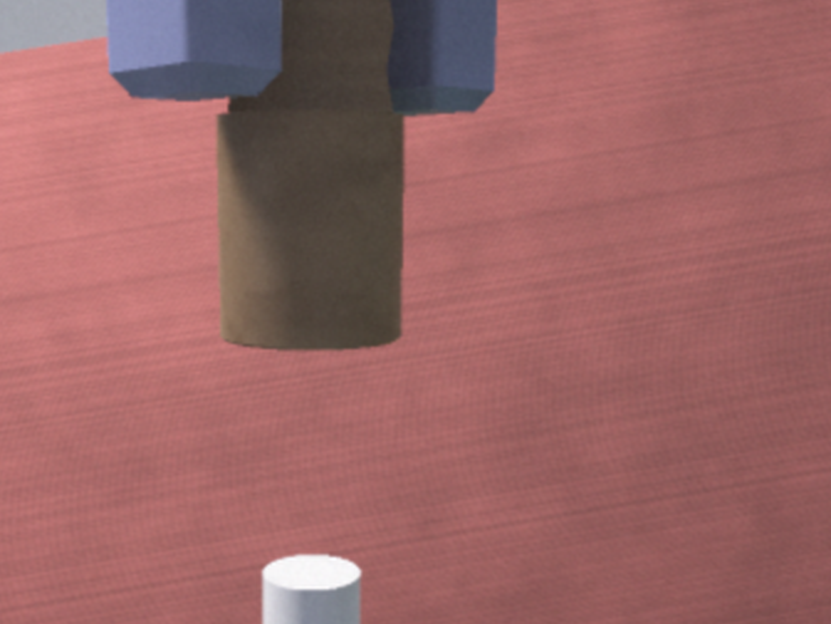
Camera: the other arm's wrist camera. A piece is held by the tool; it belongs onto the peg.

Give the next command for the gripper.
It's lined up and straight, so slide it straight on.
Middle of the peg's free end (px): (311, 571)
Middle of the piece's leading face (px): (311, 337)
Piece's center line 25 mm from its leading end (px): (310, 60)
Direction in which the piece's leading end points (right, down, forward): [0.00, 0.98, 0.21]
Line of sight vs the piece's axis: 82°
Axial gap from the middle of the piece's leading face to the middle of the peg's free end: 23.4 mm
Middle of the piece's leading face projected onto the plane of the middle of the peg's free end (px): (311, 571)
